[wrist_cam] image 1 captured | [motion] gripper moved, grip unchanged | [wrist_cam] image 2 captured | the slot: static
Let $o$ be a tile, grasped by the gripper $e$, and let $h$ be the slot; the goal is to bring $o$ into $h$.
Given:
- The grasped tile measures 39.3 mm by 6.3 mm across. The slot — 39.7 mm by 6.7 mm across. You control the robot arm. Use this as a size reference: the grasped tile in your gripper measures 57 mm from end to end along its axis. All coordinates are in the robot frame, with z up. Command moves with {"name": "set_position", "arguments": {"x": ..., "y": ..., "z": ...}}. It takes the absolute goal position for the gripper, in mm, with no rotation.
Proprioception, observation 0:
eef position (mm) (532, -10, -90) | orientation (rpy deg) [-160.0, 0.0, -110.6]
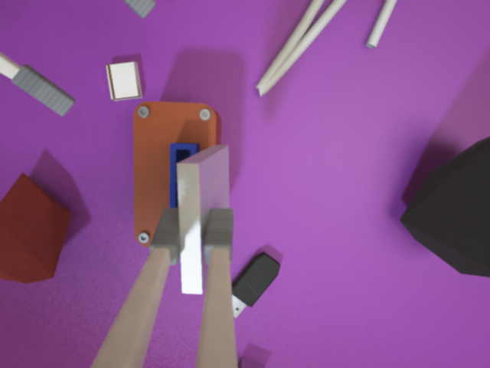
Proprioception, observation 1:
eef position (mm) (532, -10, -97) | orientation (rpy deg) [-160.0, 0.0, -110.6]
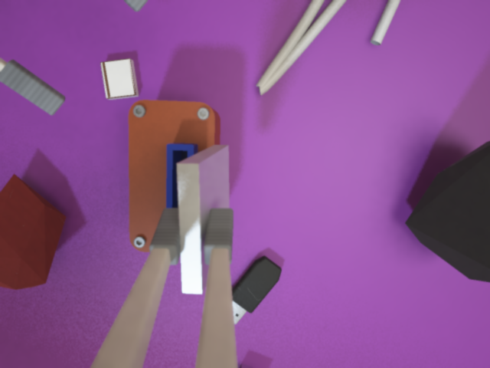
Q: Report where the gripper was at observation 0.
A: (532, -10, -90)
